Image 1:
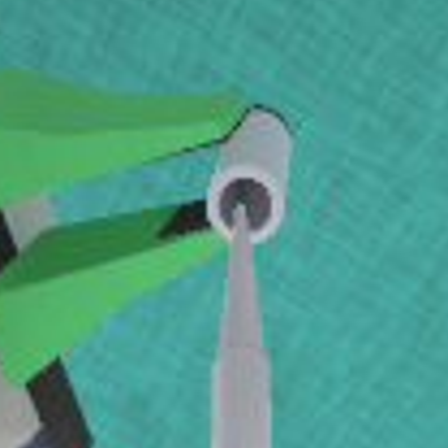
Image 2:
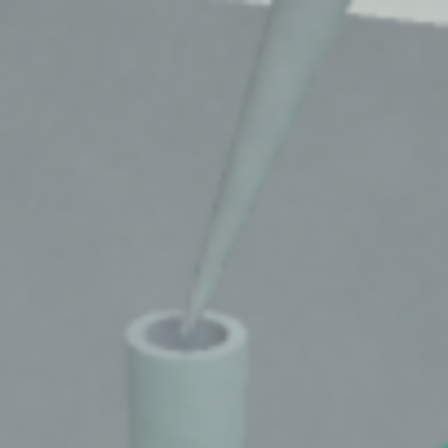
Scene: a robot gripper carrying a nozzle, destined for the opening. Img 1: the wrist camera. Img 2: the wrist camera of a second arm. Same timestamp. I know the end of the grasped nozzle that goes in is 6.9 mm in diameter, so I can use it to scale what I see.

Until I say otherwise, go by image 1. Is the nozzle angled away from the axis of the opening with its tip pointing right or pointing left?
Left
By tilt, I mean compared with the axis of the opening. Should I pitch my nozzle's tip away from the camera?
Yes.
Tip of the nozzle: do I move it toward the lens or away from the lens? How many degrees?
Away from the lens, 17°
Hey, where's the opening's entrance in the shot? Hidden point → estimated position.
(245, 206)
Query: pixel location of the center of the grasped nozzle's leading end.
(240, 206)
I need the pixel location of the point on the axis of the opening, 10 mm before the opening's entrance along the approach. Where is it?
(241, 225)
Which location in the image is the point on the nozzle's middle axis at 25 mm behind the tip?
(241, 312)
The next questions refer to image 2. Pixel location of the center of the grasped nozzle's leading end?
(185, 332)
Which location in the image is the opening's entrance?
(186, 333)
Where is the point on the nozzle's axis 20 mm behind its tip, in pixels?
(258, 139)
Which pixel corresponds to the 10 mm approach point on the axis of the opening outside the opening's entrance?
(187, 235)
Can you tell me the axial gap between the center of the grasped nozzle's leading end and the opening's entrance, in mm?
0
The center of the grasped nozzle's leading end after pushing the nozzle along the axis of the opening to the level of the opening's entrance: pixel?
(185, 336)
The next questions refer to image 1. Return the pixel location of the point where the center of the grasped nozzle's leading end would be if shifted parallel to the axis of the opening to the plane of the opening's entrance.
(240, 206)
